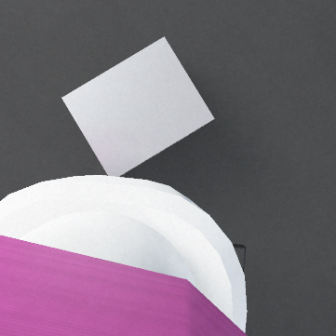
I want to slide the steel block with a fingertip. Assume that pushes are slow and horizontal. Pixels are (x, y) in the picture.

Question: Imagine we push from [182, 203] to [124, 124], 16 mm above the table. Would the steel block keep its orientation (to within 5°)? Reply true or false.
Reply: false
